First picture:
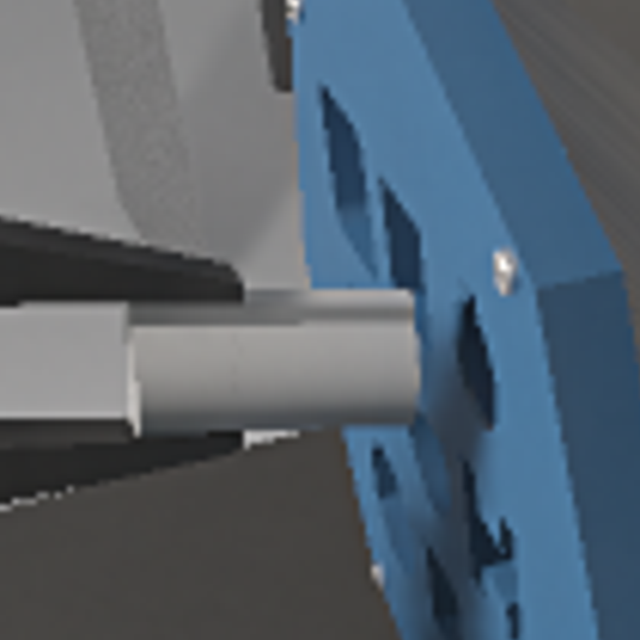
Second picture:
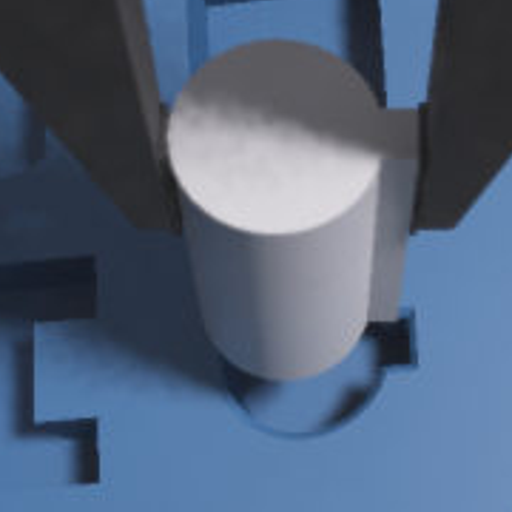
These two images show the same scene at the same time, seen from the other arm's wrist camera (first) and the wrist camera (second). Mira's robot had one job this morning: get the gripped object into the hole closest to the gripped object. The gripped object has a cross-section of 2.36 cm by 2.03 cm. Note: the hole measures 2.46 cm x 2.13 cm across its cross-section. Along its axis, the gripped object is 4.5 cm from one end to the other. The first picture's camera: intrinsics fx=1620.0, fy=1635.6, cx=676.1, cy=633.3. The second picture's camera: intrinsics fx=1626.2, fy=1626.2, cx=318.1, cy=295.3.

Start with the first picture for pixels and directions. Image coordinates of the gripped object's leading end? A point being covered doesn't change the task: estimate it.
[406, 367]
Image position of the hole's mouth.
[474, 364]
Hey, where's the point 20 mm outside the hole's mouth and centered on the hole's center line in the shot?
[363, 389]
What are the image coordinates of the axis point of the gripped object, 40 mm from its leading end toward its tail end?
[166, 370]
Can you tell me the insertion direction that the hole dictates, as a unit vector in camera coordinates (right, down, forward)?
[0.91, -0.26, 0.32]
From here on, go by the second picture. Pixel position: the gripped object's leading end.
[285, 300]
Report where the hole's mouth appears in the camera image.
[299, 348]
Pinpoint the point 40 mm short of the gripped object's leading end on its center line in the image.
[277, 158]
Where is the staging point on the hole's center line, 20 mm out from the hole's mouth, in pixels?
[268, 309]
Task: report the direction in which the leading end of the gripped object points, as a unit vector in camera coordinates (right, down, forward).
[0.00, 0.35, 0.94]
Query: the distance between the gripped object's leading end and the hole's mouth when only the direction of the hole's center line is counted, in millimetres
11.4 mm
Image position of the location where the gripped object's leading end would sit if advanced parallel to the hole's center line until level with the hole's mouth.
[302, 322]
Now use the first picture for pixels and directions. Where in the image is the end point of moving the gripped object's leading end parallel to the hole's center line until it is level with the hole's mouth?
[468, 353]
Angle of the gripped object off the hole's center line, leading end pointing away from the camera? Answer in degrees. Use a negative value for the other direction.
+1
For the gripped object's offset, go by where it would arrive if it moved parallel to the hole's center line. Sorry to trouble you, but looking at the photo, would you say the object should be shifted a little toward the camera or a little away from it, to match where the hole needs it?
toward
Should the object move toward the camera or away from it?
toward
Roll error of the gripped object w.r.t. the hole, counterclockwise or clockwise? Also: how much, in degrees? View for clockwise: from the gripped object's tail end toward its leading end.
Clockwise, 3°
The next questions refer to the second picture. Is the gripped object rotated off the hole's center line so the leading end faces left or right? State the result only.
Left
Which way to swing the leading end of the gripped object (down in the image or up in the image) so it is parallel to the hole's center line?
Up
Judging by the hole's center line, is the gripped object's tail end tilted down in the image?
No
